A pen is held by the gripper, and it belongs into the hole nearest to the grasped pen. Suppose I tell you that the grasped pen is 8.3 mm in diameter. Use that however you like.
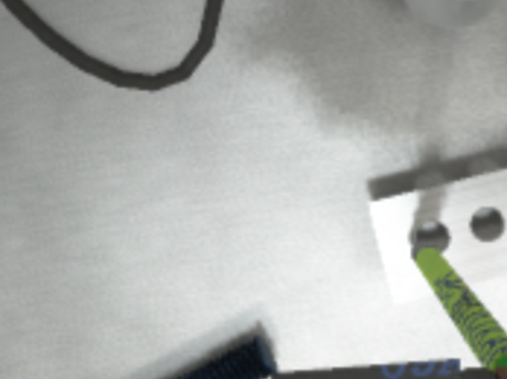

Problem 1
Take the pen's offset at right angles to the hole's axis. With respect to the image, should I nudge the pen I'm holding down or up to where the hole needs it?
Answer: up
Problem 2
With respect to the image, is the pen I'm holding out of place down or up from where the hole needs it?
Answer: down
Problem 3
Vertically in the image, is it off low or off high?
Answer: Low
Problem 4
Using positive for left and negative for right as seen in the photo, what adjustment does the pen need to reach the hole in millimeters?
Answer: -4.4 mm
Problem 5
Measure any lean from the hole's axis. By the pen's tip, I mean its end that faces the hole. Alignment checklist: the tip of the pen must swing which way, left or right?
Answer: right
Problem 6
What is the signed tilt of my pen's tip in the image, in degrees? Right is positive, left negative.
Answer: -2°
